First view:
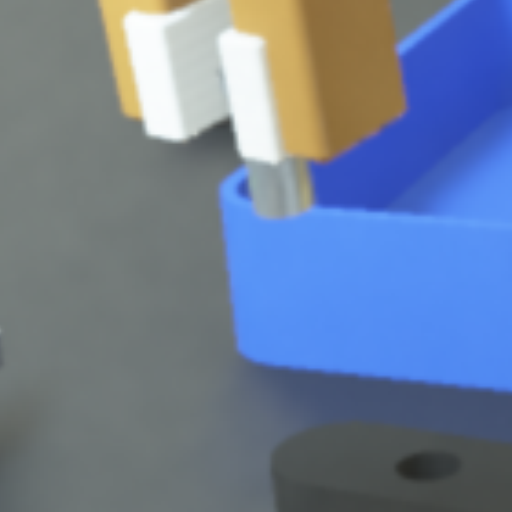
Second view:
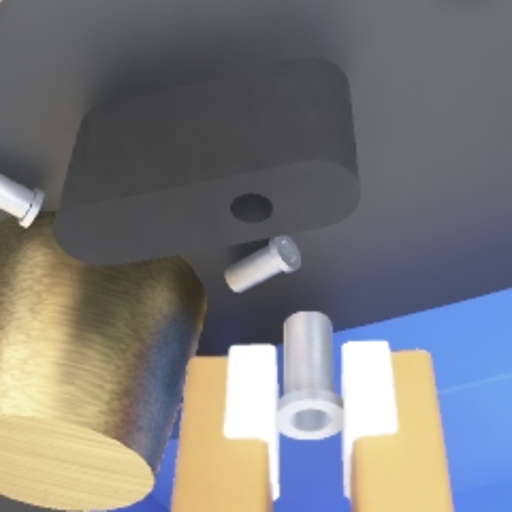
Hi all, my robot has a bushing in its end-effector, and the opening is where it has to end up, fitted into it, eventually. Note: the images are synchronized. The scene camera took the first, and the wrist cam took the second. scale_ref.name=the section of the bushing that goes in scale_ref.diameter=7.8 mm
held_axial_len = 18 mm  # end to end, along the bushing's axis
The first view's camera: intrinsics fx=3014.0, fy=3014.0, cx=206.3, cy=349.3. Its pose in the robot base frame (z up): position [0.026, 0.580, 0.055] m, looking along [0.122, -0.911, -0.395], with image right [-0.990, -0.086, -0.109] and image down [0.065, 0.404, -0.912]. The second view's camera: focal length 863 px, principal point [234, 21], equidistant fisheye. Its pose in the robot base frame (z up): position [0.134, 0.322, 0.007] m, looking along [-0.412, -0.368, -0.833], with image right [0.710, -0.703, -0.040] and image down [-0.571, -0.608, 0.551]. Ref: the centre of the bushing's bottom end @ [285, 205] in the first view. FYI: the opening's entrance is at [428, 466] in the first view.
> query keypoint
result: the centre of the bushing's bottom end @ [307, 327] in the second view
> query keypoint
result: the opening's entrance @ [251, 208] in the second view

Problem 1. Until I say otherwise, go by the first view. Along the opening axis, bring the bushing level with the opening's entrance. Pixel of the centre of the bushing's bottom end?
[313, 476]

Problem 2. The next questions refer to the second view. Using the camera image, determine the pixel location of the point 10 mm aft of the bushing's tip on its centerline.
[309, 375]

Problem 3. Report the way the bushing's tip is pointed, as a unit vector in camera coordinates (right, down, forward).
[0.04, -0.48, 0.88]

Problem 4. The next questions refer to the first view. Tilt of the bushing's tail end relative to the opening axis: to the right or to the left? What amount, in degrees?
4° left

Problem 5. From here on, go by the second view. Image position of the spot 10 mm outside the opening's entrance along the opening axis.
[250, 246]

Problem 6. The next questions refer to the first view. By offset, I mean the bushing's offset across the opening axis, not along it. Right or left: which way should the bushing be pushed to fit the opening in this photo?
It should be pushed to the right.

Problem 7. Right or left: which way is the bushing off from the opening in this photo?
It's off to the left.

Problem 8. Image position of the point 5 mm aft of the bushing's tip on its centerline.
[278, 168]

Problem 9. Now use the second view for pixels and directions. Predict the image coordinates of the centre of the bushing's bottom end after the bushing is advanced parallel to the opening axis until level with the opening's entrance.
[303, 169]

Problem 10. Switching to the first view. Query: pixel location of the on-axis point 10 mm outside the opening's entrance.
[422, 394]

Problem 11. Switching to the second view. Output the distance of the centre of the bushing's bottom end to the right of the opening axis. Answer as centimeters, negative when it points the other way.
1.00

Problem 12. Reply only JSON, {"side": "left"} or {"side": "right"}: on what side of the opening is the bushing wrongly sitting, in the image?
{"side": "right"}
